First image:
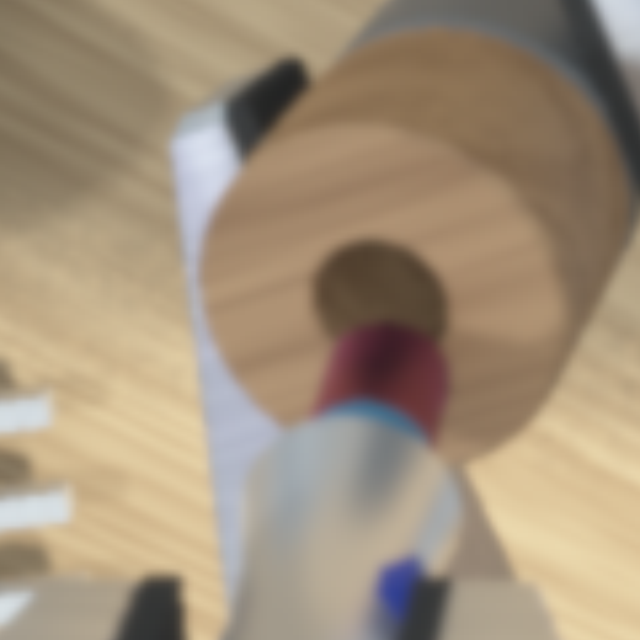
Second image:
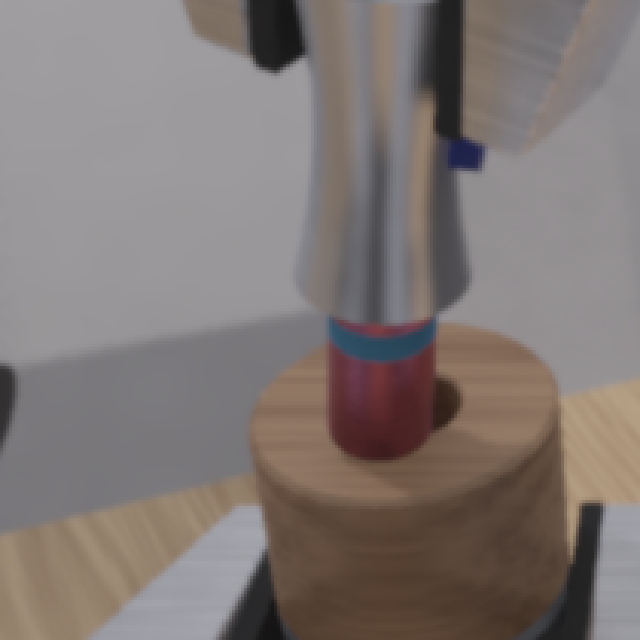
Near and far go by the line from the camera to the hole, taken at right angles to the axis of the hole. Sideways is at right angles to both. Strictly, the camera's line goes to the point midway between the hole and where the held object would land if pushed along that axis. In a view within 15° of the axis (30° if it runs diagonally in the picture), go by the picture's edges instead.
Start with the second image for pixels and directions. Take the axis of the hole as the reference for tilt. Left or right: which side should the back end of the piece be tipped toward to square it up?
Left
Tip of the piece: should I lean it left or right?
Right.
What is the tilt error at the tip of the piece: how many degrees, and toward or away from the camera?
7° away from the camera
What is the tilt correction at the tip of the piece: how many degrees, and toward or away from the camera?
7° toward the camera
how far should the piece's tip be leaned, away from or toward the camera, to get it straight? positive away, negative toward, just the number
-7°
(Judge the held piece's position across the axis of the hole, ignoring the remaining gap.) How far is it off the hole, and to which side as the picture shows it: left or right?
1.7 mm to the left
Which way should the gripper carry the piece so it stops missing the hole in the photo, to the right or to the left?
It should carry it to the right.
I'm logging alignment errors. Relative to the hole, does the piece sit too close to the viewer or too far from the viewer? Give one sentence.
It sits too close to the viewer.
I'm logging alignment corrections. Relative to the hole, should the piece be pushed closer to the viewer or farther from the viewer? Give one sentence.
It should be pushed farther from the viewer.
